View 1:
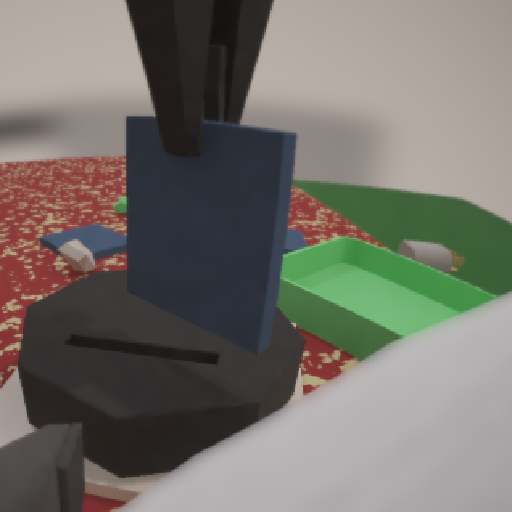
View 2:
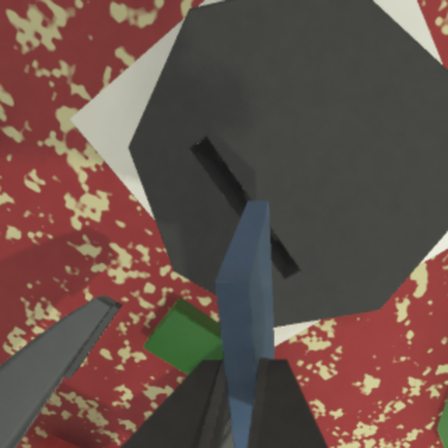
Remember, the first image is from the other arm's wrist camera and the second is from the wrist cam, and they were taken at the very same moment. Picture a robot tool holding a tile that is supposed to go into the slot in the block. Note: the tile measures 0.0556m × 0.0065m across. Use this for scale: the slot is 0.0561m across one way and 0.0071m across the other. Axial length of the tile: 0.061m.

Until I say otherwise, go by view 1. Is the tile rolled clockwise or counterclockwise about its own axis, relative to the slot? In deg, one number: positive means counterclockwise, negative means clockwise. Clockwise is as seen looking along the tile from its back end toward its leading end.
-33
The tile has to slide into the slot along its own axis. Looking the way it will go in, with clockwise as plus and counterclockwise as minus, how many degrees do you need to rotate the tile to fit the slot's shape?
-33°
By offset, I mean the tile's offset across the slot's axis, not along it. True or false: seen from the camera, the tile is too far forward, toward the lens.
True
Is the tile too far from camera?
No
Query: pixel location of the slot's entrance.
(140, 348)
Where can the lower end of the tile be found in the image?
(192, 316)
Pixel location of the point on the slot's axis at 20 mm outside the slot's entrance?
(140, 299)
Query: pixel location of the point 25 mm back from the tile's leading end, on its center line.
(196, 243)
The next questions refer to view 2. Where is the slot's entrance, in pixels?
(248, 214)
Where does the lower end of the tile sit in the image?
(262, 282)
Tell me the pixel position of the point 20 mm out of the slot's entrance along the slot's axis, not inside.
(242, 231)
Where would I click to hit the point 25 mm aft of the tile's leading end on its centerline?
(256, 317)
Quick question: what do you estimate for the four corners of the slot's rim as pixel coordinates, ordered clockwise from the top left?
(189, 149), (206, 136), (299, 269), (284, 279)
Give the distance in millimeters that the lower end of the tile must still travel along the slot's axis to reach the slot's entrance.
19 mm
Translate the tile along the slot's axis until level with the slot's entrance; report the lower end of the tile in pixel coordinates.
(266, 262)
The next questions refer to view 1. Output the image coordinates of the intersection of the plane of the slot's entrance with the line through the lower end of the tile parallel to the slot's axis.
(189, 363)
